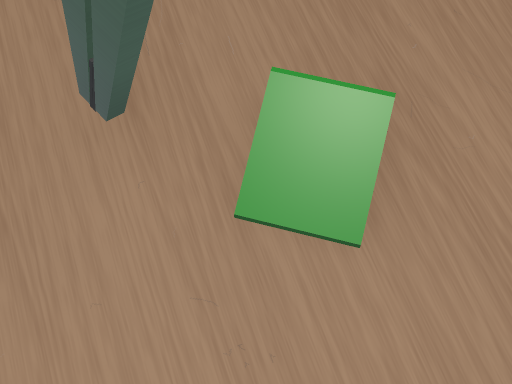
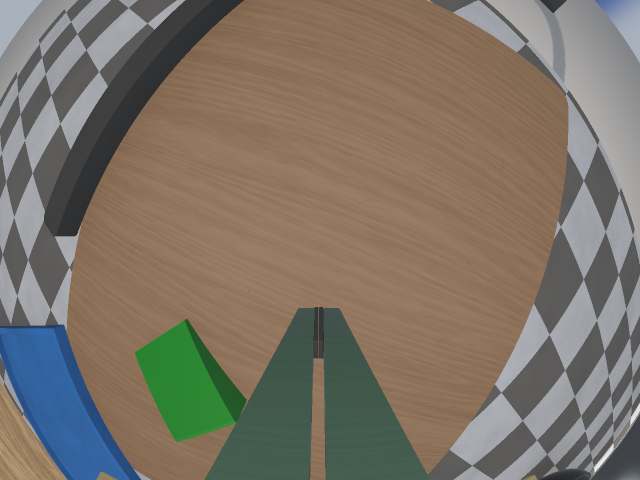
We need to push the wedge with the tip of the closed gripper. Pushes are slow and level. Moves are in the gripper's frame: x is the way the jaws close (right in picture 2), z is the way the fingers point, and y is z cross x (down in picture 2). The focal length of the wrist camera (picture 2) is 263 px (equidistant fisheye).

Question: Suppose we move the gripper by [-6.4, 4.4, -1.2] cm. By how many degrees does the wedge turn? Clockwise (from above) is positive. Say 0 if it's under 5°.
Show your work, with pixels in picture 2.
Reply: The push goes from [318, 314] to [193, 389].
In picture 2, it goes mostly left.
The center of mass is at [189, 392].
The push's line passes through the center of mass.
Pushing left, through the center of mass, slides it with almost no turn.
Answer: 0

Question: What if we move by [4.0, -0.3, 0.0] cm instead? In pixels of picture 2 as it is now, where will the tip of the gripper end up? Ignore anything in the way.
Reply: [410, 306]

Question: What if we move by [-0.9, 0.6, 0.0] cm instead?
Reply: [299, 325]

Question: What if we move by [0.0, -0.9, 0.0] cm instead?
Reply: [319, 295]
